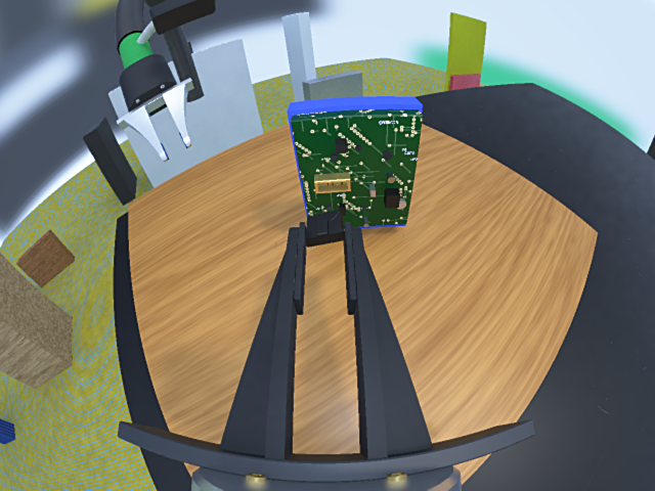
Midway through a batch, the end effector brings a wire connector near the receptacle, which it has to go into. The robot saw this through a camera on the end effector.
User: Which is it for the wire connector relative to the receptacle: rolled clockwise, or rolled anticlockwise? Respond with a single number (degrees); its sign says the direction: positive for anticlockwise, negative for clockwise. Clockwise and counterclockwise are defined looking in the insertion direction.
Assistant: +11
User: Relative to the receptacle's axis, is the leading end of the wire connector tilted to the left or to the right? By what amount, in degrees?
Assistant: 0°
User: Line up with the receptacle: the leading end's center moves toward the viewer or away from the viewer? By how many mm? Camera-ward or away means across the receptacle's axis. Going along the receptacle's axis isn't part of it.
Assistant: Away, 0.9 mm
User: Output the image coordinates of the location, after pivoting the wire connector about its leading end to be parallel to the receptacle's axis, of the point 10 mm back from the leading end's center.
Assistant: [324, 232]
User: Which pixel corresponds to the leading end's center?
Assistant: [324, 216]
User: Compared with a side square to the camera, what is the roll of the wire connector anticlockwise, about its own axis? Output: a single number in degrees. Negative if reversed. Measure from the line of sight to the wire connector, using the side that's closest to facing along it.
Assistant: +16
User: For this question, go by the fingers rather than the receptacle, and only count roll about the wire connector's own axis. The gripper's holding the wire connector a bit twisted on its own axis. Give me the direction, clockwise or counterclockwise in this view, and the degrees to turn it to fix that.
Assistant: Clockwise, 16°
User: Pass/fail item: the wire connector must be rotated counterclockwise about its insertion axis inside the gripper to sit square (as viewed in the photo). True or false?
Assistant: False
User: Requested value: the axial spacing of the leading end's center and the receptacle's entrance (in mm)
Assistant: 23.6 mm
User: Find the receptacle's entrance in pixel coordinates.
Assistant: [332, 186]
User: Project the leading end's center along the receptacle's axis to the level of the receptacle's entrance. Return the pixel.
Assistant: [324, 185]
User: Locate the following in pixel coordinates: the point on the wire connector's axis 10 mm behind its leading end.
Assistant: [324, 232]
